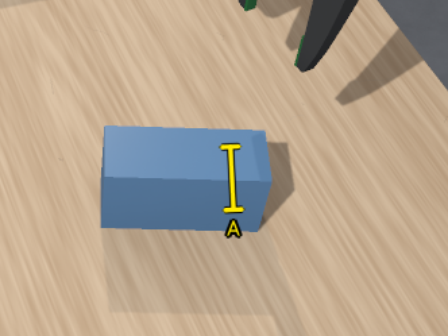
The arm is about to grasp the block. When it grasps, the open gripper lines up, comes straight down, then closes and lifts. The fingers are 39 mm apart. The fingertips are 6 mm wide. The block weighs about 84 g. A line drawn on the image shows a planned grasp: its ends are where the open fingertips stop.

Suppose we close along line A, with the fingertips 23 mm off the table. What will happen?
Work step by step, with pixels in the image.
Open fingertips: (233, 209) and (230, 146)
Way in: clear.
The fingers overlap it by 16 mm from their tips.
Width at the pads: 31 mm
Once gripped, the pads press on it head-on.
Weight: about 84 g
Center of mass: (182, 179), 24 mm horizontally from the middle of where it's gripped
The pads can hold that.
Answer: It's held firmly, and lifts cleanly.
